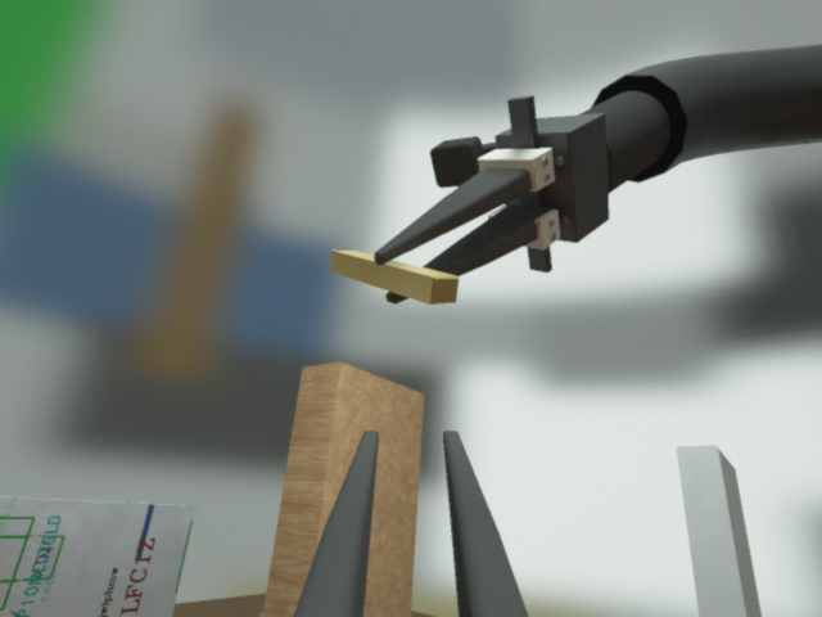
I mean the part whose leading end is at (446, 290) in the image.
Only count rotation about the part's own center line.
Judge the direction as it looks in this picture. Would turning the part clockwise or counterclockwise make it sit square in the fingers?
counterclockwise
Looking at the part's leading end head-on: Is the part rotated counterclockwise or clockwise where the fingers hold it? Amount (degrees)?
clockwise, 26 degrees
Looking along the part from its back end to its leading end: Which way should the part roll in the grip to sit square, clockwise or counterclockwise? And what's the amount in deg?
clockwise, 26 degrees
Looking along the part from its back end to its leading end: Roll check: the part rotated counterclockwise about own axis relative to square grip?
yes
